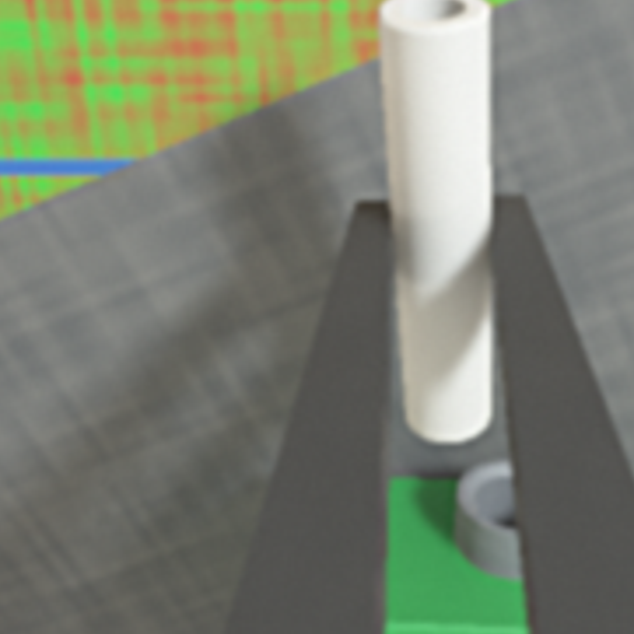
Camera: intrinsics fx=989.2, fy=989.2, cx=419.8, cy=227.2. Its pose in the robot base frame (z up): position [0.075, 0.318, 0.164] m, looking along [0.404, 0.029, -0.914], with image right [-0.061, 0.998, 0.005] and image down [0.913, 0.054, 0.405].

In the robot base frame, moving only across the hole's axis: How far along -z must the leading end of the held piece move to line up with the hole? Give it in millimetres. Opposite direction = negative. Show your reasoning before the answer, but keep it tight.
Move right ≈ 13.0 mm, along [0.00, 0.99, 0.13]
Move farther from the camera ≈ 2.5 mm, along [0.00, 0.13, -0.99]
z: 13.0 × 0.13 + 2.5 × -0.99 = -0.8 mm
So: 0.8
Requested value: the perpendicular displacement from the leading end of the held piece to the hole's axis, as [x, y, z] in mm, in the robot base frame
[0.0, 13.2, -0.8]
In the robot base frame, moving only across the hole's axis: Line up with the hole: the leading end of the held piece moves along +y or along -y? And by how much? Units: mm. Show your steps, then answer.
Move right ≈ 13.0 mm, along [0.00, 0.99, 0.13]
Move farther from the camera ≈ 2.5 mm, along [0.00, 0.13, -0.99]
y: 13.0 × 0.99 + 2.5 × 0.13 = 13.2 mm
So: 13.2 mm +y
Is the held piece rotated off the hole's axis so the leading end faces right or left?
Right
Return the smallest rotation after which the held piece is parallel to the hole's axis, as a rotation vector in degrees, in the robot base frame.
[0, -10, -6]
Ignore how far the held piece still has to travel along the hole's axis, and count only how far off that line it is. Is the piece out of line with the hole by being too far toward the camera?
Yes
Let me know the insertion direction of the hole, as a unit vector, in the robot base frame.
[1.00, 0.00, 0.00]
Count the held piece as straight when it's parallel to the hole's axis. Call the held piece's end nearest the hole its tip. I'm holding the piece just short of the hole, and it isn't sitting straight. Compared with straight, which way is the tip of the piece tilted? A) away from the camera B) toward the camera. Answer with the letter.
A
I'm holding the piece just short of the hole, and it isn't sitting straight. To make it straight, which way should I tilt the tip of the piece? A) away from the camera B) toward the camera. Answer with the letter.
B
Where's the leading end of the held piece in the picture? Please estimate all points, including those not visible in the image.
[448, 410]
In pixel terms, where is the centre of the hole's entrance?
[515, 495]
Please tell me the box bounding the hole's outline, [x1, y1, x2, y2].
[473, 469, 556, 524]
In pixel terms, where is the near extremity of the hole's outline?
[513, 523]
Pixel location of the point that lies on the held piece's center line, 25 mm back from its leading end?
[443, 293]
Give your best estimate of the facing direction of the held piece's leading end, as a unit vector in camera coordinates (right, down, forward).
[0.04, 0.83, 0.56]
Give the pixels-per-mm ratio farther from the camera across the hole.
3.6
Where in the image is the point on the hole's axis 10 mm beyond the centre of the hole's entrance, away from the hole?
[521, 449]
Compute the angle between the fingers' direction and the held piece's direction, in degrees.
90
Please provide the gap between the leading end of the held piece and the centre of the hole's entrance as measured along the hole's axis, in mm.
17.8
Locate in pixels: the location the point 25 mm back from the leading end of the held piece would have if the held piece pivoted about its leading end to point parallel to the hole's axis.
[459, 278]
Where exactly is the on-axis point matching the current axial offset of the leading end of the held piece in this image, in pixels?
[525, 411]
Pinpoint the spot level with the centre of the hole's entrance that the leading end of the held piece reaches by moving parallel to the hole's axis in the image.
[440, 495]
